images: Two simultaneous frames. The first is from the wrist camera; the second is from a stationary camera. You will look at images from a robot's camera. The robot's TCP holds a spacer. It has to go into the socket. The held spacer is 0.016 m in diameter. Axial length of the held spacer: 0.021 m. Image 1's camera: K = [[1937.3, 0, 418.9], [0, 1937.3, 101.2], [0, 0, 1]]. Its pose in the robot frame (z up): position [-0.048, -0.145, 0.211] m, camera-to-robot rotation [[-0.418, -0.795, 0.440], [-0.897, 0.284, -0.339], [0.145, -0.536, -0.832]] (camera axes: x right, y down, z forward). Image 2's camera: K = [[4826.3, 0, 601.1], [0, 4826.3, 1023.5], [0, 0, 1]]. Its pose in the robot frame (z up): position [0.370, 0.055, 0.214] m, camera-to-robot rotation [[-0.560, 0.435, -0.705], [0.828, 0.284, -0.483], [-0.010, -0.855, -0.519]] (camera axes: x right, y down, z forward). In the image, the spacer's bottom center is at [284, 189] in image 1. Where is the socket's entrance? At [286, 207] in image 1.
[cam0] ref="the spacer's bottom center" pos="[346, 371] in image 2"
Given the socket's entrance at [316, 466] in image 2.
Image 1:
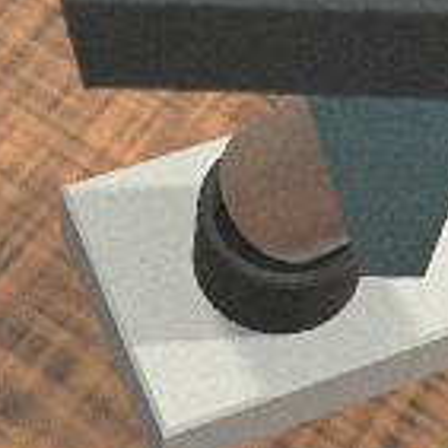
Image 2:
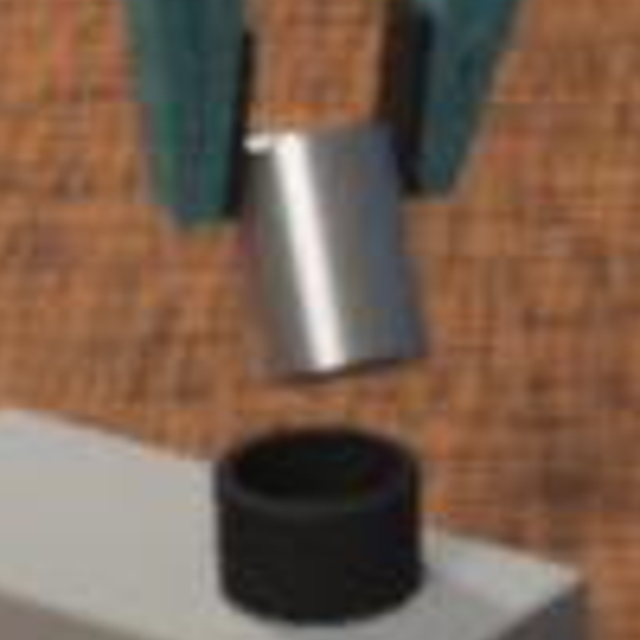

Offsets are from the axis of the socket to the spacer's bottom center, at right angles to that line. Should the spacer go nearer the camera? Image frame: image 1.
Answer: No
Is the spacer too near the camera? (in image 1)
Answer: Yes
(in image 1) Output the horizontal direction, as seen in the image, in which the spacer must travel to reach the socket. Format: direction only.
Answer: right
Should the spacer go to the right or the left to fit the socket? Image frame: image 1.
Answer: It should go to the right.
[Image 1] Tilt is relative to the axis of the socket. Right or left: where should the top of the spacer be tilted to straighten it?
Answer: left
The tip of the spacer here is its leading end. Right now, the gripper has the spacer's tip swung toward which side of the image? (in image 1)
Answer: Left
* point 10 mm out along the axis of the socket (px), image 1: [295, 161]
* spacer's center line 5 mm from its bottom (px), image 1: [311, 174]
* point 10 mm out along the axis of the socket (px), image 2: [311, 367]
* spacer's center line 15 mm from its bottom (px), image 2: [317, 211]
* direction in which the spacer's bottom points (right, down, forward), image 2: [0.18, 0.98, 0.05]
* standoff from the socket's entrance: 9 mm
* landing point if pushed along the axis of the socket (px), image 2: [350, 462]
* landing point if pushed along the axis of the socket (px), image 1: [276, 231]
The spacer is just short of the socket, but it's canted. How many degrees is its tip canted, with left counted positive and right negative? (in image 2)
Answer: -8°
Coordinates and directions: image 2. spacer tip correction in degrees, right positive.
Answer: -8
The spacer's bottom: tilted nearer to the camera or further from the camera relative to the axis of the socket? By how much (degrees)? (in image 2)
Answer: 29 deg nearer
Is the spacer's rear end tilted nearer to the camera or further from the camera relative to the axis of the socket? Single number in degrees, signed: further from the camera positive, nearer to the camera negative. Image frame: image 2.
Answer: +29
